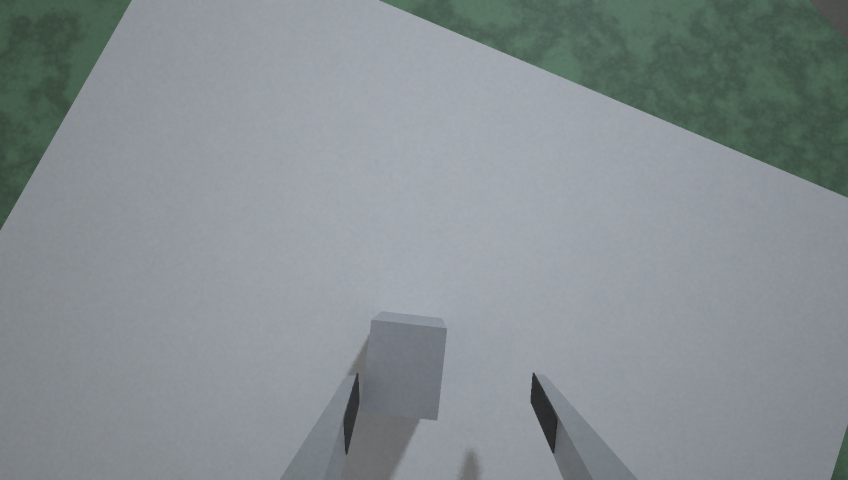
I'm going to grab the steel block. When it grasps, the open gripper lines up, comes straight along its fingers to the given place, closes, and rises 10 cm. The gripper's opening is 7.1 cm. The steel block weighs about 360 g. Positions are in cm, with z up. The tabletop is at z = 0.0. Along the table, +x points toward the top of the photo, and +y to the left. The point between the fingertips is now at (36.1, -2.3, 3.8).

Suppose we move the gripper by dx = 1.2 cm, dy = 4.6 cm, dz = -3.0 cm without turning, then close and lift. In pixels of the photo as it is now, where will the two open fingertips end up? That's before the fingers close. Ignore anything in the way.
(276, 345) and (420, 344)

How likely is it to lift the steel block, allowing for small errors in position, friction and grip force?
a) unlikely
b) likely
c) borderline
a
